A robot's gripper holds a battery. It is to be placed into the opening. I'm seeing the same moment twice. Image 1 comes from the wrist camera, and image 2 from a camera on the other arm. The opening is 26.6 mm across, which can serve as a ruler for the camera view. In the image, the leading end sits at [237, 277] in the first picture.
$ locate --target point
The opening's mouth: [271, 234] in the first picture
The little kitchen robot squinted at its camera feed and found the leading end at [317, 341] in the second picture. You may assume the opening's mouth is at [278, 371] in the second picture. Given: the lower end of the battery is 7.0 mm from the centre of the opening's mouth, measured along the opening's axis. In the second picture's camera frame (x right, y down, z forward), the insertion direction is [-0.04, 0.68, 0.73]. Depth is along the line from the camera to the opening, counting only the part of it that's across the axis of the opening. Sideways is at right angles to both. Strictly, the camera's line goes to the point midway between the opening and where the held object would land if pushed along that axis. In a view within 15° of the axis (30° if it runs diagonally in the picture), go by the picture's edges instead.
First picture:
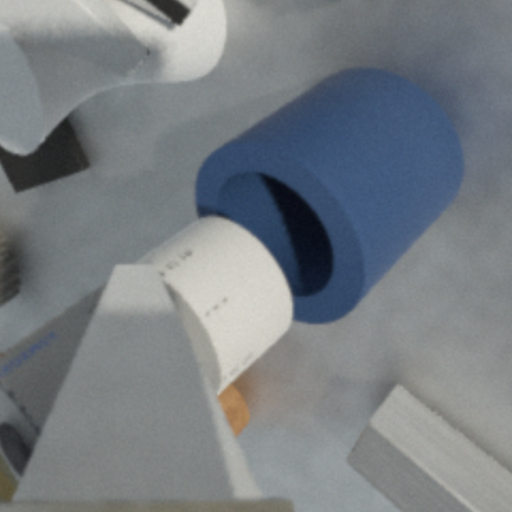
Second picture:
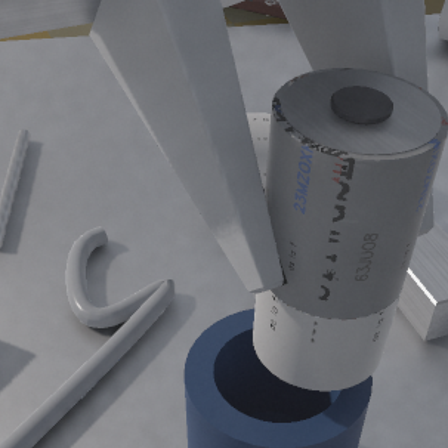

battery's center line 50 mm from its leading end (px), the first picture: [19, 448]
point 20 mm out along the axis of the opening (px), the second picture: [285, 298]
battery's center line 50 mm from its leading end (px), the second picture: [361, 108]
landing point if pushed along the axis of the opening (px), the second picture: [314, 364]
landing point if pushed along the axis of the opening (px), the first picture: [259, 258]
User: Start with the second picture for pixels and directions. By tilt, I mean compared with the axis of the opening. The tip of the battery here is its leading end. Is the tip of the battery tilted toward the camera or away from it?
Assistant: away
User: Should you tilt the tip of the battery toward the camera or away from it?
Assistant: toward
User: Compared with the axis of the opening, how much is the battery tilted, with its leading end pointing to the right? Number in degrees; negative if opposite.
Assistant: -1
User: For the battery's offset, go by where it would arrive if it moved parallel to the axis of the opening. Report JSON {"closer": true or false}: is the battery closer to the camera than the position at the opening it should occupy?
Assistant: {"closer": false}
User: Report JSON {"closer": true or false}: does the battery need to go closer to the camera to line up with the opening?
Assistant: {"closer": true}
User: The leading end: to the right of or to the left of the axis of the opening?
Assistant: right
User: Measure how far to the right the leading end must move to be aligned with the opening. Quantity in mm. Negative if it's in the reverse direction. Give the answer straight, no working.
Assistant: -7.1
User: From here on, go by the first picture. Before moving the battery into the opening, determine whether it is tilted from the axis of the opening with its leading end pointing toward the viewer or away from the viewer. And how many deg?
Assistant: toward, 1 degree
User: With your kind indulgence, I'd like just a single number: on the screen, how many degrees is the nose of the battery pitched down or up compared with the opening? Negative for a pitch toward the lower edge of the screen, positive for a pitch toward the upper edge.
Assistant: -2°
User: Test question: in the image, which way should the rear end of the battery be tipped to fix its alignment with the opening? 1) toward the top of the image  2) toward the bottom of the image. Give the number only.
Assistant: 2
